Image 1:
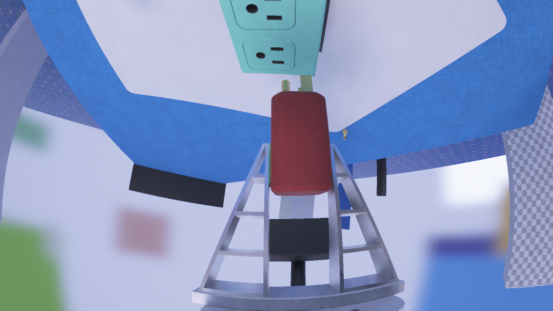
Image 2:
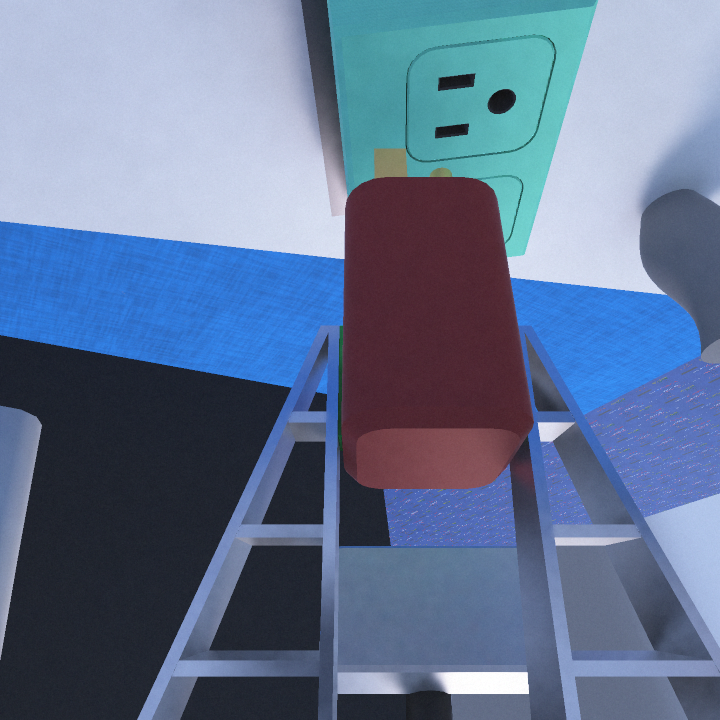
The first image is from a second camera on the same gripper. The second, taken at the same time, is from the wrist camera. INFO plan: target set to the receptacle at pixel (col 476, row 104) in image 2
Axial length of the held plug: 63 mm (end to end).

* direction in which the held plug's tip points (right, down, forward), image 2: [0.00, -0.87, 0.50]
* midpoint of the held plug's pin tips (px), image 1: (295, 81)
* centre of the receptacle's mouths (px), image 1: (269, 55)
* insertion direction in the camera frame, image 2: [-0.11, -0.86, 0.50]
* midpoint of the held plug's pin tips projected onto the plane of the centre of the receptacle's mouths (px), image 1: (297, 57)
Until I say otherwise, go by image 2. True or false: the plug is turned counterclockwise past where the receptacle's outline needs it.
False
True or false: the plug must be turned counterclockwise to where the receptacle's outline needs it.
True
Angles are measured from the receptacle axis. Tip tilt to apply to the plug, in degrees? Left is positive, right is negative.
+6°
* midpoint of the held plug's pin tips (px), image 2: (412, 174)
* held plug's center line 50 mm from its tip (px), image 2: (426, 385)
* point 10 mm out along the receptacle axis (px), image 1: (267, 67)
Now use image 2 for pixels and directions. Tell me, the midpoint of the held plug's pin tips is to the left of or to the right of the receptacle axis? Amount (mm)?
left, 17.0 mm
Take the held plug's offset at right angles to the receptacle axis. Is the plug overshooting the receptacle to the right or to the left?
left
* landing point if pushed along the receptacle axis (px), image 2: (399, 113)
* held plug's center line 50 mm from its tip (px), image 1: (299, 166)
